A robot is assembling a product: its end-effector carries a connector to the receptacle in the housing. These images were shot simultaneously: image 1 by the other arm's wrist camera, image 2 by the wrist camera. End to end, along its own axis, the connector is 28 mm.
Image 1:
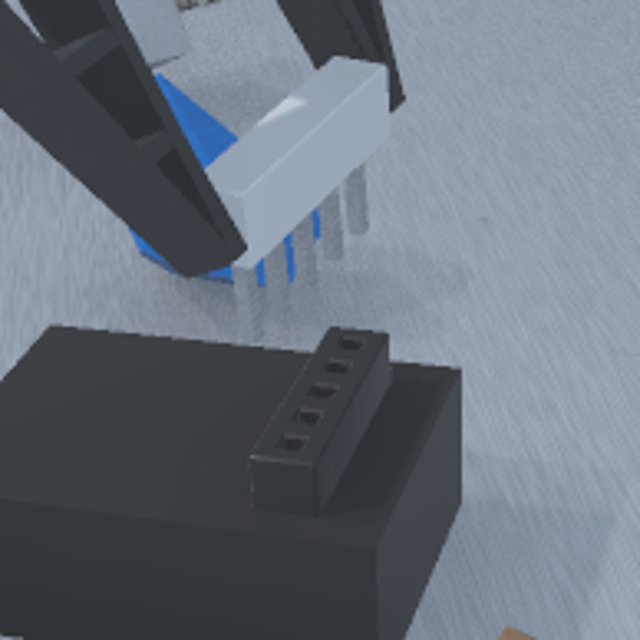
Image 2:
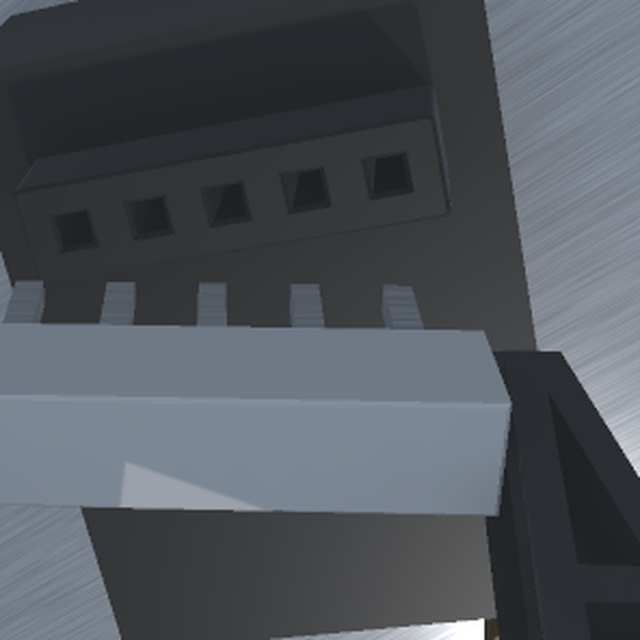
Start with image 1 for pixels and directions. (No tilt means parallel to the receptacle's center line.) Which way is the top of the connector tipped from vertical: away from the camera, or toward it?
toward
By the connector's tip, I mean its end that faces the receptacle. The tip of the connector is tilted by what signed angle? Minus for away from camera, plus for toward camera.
-6.7°
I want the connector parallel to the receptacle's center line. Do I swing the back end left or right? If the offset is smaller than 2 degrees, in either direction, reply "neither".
right
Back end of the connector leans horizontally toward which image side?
Left
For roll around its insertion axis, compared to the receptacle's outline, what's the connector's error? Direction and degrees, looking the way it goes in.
Clockwise 13.8°
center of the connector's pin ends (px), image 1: (307, 283)
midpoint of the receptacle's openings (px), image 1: (322, 390)
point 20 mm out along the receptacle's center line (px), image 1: (317, 275)
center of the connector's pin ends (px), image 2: (212, 295)
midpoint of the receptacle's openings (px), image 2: (226, 204)
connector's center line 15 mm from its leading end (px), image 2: (211, 373)
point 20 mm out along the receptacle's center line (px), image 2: (198, 288)
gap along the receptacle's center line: 19.0 mm
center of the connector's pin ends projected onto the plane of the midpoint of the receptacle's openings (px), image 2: (237, 215)
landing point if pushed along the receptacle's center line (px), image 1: (313, 391)
